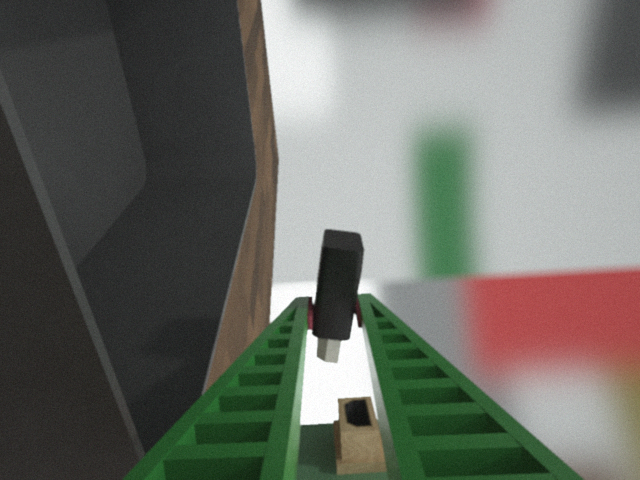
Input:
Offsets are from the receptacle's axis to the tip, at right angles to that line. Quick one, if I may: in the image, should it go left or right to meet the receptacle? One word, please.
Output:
right
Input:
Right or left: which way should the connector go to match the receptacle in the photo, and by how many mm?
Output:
Right, 9.7 mm
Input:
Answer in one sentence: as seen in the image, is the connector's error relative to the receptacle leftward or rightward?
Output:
Its error is leftward.
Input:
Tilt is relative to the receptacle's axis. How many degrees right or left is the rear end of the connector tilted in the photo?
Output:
10° right.
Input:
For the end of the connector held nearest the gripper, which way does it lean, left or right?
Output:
right
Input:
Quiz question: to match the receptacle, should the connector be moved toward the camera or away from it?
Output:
Away from it
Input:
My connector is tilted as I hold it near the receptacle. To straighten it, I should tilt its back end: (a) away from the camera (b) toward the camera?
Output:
a
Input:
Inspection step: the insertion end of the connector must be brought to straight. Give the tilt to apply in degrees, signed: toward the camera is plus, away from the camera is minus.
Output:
8°
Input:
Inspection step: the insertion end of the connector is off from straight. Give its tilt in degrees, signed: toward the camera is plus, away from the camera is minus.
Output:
-8°
